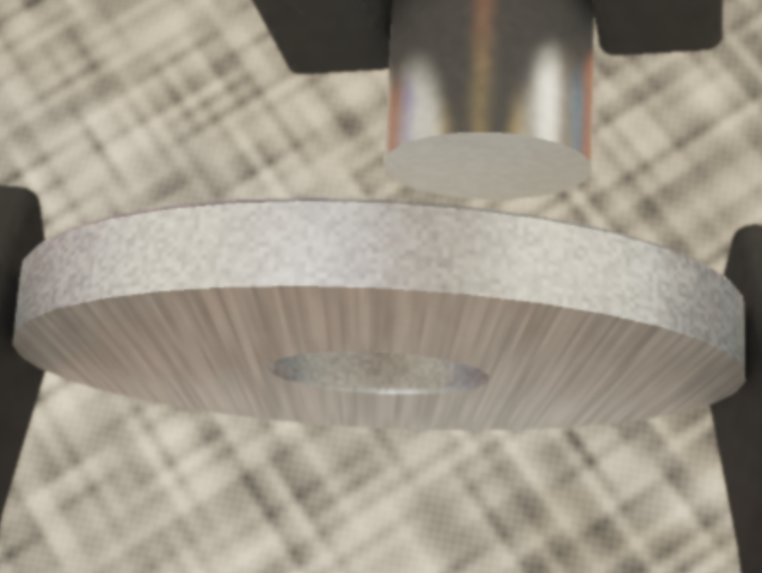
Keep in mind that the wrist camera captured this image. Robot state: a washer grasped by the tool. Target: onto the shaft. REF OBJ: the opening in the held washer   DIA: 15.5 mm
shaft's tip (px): [487, 168]
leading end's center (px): [382, 304]
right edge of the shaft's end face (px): [591, 172]
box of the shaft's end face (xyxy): [384, 132, 591, 199]
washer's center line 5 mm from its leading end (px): [379, 373]
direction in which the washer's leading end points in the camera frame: [0.05, -0.96, 0.26]

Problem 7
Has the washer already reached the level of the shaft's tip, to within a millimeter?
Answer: no
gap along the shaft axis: 9.9 mm
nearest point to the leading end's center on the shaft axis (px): [482, 303]
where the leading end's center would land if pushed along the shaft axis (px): [389, 171]

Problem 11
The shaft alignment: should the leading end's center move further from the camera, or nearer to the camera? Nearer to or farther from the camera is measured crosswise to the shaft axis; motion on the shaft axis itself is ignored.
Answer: nearer

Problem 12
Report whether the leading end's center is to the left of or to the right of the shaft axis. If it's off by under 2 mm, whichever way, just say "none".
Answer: left

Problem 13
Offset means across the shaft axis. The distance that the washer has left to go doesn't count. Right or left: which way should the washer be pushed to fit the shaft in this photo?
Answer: It should be pushed to the right.
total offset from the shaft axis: 7.2 mm
